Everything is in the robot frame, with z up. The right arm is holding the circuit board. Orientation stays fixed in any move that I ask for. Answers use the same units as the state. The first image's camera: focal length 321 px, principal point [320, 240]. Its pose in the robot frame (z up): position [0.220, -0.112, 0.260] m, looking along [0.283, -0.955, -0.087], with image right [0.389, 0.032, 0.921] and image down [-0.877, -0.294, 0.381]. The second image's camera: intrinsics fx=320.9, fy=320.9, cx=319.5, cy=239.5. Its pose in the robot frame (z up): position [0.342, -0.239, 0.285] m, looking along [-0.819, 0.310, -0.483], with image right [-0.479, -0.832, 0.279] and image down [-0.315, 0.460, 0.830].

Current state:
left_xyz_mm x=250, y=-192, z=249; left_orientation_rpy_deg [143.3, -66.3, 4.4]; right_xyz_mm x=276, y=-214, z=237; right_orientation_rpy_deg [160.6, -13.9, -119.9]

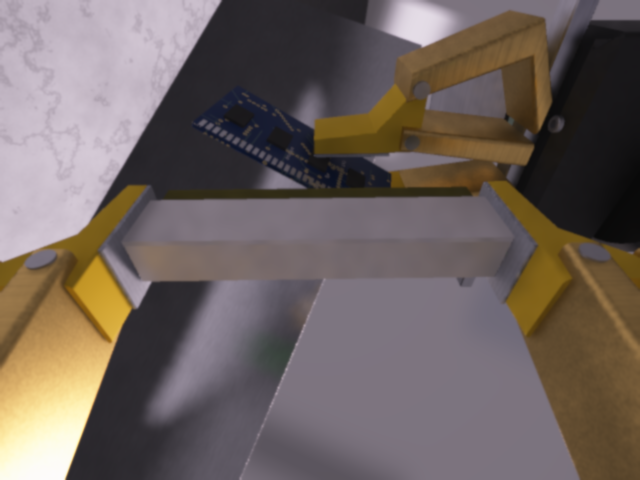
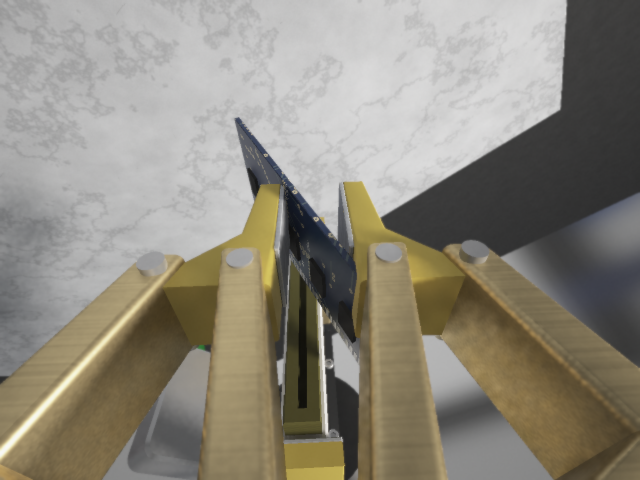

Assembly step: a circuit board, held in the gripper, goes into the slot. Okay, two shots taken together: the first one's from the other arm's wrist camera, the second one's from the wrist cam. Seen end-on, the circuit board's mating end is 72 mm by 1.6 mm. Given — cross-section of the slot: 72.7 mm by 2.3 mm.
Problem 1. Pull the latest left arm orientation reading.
[143.3, -66.3, 4.4]

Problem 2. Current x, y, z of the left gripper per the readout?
x=250, y=-192, z=249

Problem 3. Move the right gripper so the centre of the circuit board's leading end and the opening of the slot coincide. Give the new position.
x=271, y=-210, z=242

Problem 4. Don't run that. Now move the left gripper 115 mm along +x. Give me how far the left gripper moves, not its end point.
x=115, y=0, z=0
